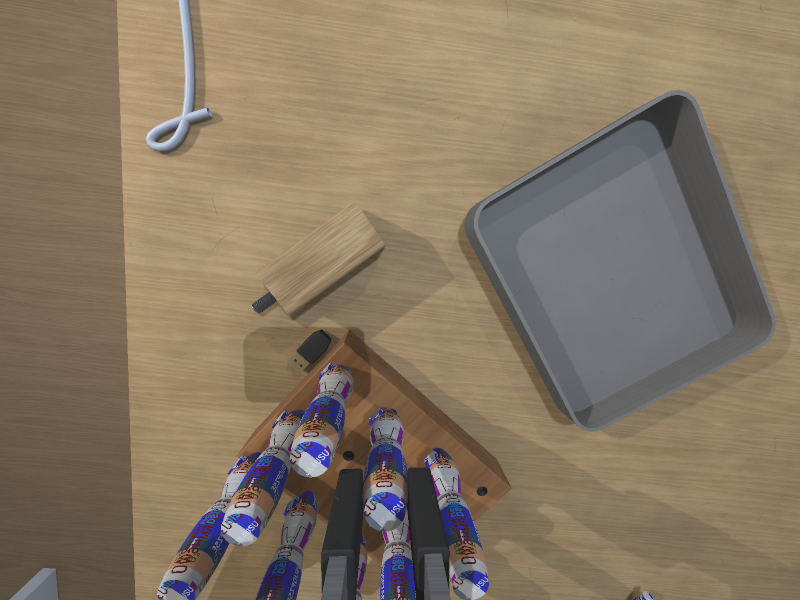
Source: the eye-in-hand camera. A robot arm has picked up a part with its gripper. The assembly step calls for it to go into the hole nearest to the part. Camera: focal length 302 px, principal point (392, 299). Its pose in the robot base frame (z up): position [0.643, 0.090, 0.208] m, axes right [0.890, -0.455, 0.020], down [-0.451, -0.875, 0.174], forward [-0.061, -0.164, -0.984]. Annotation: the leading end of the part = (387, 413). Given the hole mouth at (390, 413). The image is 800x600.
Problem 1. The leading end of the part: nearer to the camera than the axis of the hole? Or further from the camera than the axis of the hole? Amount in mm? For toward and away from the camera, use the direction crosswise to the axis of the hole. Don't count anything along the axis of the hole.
nearer, 1.2 mm
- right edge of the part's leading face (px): (392, 413)
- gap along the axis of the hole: 1.6 mm
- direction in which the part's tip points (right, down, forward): [0.00, -0.04, 1.00]
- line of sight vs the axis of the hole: 31 degrees
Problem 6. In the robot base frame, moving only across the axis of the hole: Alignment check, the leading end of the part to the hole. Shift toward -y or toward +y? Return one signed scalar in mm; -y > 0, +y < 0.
2.0
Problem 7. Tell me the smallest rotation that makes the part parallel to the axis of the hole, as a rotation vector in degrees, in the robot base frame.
[7, -2, 0]
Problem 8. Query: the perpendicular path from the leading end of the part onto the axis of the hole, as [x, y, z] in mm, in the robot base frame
[1.3, -2.0, 0.0]
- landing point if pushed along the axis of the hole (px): (387, 412)
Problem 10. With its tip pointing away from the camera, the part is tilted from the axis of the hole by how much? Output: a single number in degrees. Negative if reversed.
8
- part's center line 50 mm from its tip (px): (386, 458)
